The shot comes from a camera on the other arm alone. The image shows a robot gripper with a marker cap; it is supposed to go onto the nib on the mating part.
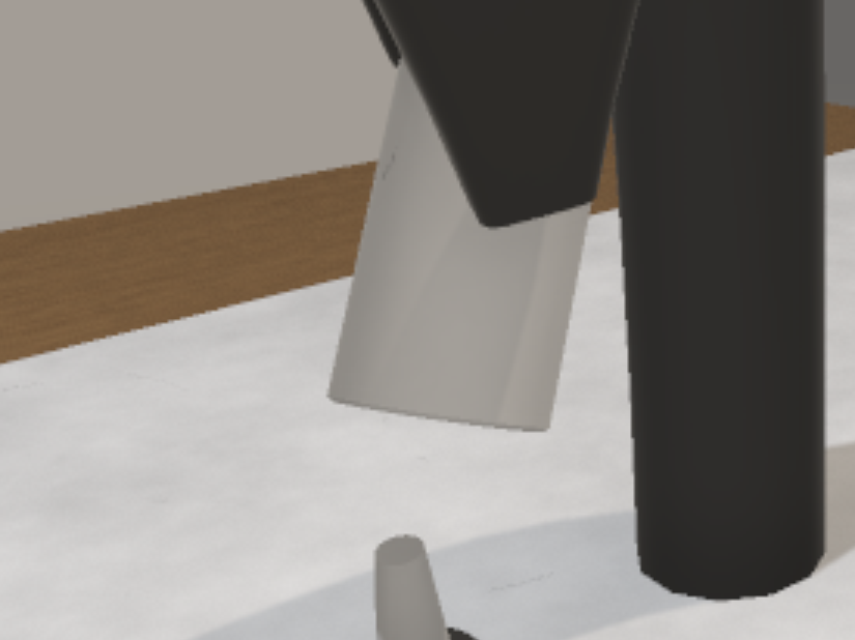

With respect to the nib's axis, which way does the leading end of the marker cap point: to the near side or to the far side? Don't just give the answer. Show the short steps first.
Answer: If it were straight, the marker cap would be seen about 59° from end-on
It's seen about 88° from end-on
Its tail end leans 88 - 59 = 29° to the far side, so its leading end points to the near side
Final answer: near side
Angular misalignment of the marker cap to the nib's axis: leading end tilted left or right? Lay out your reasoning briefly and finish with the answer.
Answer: Leading end at [439, 416]
10 mm back along its center line: [469, 269]
If it were straight, that would be at [423, 282]
The difference has a component of 49.9 px right
At about 15.62 px/mm, that's 49.9 / 15.62 = 3.2 mm
Its tail end leans asin(3.2 / 10) = 19° that way, so its leading end points left
Final answer: left
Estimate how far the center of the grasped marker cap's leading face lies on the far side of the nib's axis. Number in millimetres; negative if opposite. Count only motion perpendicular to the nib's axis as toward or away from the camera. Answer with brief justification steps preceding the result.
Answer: Leading end at [439, 416], nib at [399, 550]
Gap along the axis ≈ 9.7 mm
Pushed straight on, it lands at [454, 535]
Its miss has a component of 3.9 px to the far side
Scale that way ≈ 8.68 px/mm
Offset = 3.9 / 8.68 = 0.4 mm
Final answer: 0.4
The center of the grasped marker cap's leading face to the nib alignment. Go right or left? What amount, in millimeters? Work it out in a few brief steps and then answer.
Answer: Leading end at [439, 416], nib at [399, 550]
Gap along the axis ≈ 9.7 mm
Pushed straight on, it lands at [454, 535]
Its miss has a component of 56.3 px right
Scale that way ≈ 15.2 px/mm
Offset = 56.3 / 15.2 = 3.7 mm
Final answer: left, 3.7 mm
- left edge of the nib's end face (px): [374, 555]
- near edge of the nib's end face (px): [401, 564]
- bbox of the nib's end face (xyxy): [374, 535, 424, 565]
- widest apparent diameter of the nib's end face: 51 px
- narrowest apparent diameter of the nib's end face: 29 px
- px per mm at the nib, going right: 15.4
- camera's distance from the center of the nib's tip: 10.0 cm
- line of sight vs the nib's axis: 54°
